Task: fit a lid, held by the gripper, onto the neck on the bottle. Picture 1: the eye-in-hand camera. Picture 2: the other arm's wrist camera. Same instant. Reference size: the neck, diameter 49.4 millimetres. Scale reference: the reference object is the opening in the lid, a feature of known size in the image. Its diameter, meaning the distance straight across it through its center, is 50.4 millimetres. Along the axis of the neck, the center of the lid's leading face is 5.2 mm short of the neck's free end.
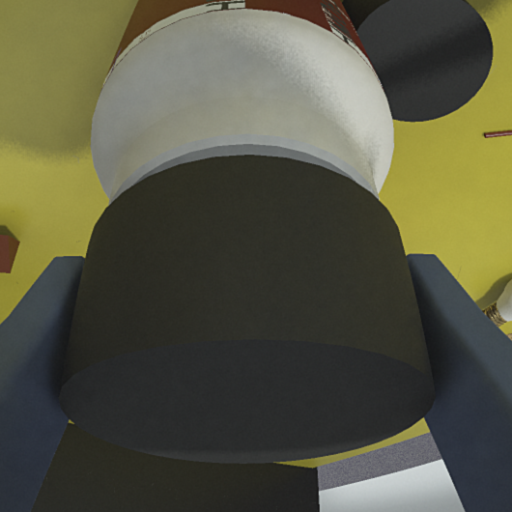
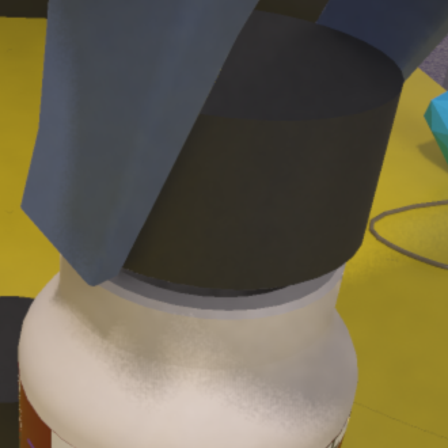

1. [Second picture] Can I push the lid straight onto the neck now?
Yes. It's lined up and straight, so push it straight on.
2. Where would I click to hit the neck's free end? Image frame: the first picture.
(245, 250)
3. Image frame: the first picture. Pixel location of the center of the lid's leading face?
(245, 274)
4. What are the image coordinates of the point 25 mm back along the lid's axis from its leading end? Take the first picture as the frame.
(247, 418)
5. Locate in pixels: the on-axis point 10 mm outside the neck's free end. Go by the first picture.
(246, 298)
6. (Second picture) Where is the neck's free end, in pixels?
(204, 230)
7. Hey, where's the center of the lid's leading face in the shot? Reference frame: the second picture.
(207, 203)
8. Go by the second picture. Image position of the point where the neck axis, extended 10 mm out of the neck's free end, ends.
(211, 178)
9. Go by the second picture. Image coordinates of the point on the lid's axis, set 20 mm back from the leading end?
(223, 89)
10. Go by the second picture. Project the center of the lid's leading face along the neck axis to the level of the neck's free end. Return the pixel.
(204, 230)
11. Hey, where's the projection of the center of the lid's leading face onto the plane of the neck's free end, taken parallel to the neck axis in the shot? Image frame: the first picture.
(245, 250)
